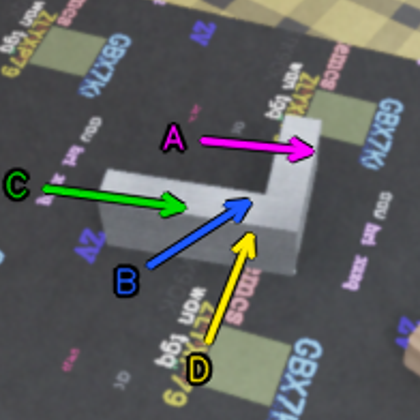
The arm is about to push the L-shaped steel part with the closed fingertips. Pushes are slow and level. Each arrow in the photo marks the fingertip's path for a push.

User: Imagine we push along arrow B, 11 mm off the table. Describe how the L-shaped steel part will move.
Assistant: It slides, and turns clockwise by about 25° (seen from above).
